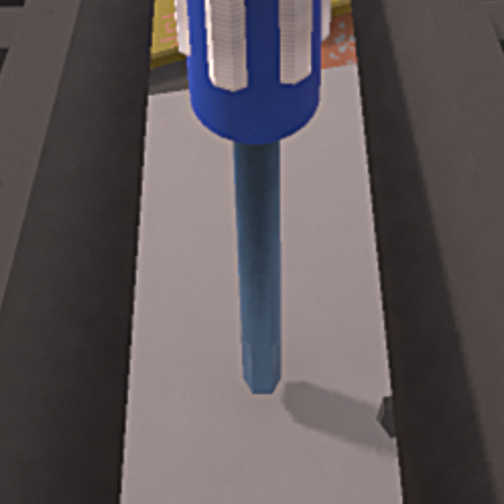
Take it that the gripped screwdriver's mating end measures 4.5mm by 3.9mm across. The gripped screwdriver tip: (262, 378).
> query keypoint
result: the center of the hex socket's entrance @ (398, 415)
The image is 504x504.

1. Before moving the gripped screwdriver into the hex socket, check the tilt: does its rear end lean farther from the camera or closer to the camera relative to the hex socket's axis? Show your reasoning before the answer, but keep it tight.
Leading end at (262, 378)
50 mm back along its center line: (254, 71)
If it were straight, that would be at (203, 161)
The difference has a component of 87.3 px farther from the camera
At about 10.31 px/mm, that's 87.3 / 10.31 = 8.5 mm
Its rear end leans asin(8.5 / 50) = 10° that way, so its leading end points closer to the camera
Final answer: farther
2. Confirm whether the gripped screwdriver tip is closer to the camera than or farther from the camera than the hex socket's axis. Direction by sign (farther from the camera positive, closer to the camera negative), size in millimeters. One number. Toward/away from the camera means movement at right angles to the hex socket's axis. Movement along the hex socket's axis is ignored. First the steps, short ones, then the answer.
Leading end at (262, 378), hex socket at (398, 415)
Gap along the axis ≈ 2.3 mm
Pushed straight in, it lands at (264, 385)
Its miss has a component of 49.9 px farther from the camera
Scale that way ≈ 9.49 px/mm
Offset = 49.9 / 9.49 = 5.3 mm
Final answer: 5.3
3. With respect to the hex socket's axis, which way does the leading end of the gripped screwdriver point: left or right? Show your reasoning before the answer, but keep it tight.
Leading end at (262, 378)
50 mm back along its center line: (254, 71)
If it were straight, that would be at (203, 161)
The difference has a component of 59.9 px right
At about 11.67 px/mm, that's 59.9 / 11.67 = 5.1 mm
Its rear end leans asin(5.1 / 50) = 6° that way, so its leading end points left
Final answer: left
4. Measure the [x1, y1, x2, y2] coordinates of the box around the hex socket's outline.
[376, 393, 419, 438]
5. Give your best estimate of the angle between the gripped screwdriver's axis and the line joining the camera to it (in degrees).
29 degrees
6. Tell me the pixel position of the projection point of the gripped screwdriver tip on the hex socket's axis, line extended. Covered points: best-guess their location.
(397, 408)
